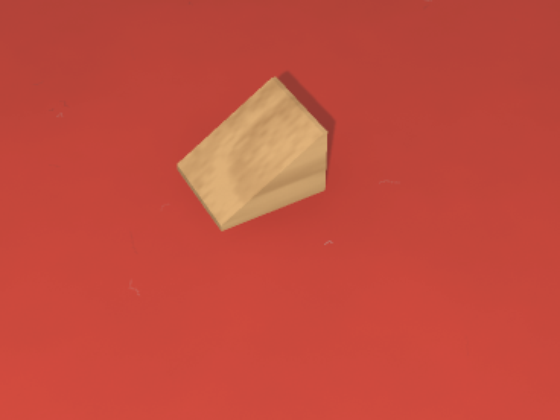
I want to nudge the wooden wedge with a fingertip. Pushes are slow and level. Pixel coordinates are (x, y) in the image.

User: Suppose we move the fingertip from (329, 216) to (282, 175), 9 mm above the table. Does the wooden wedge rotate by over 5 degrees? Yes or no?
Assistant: No
